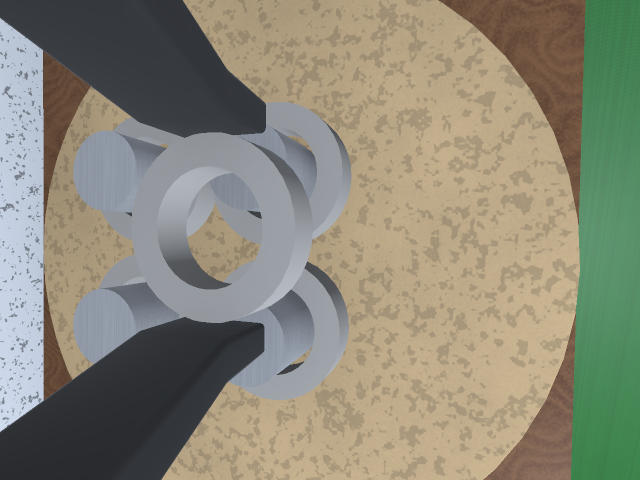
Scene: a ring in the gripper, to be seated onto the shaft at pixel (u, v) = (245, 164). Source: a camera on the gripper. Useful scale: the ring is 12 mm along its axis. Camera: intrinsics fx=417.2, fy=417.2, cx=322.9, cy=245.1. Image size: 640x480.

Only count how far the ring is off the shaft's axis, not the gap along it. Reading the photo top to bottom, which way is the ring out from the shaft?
Toward the bottom
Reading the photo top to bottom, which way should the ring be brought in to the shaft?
Toward the top
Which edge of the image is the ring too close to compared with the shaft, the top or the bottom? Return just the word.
bottom
